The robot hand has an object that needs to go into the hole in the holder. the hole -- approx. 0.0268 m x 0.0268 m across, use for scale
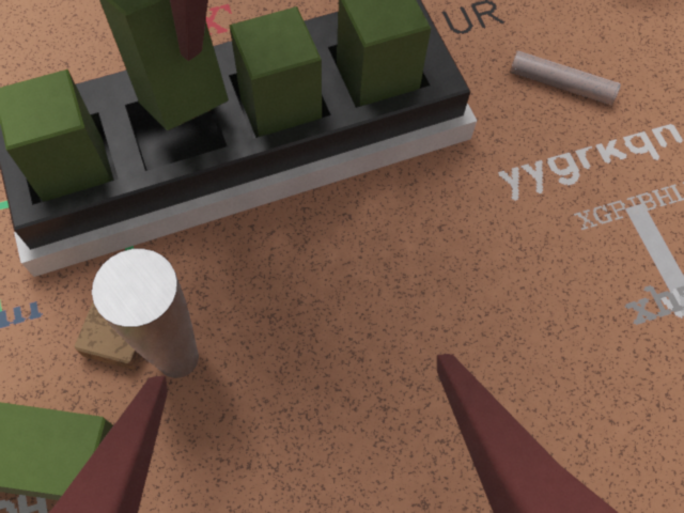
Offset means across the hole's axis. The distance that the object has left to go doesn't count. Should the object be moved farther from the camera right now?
No
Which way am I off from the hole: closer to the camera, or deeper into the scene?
Deeper into the scene.
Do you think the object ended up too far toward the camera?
No
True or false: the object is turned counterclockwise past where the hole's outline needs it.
True
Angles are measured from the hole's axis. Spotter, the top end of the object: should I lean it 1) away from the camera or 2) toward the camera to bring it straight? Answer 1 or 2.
2
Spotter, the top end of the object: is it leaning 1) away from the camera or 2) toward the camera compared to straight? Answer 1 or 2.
1
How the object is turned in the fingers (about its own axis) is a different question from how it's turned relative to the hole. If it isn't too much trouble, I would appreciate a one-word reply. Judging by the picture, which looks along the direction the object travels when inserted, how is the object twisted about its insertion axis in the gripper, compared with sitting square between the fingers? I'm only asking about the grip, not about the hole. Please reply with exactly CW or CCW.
CW
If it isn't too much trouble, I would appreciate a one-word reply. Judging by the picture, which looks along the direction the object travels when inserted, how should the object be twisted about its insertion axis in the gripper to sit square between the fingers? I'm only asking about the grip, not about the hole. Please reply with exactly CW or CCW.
CCW
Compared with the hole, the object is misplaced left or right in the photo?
Right
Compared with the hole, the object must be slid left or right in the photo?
Left
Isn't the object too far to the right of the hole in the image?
Yes
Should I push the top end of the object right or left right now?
Right
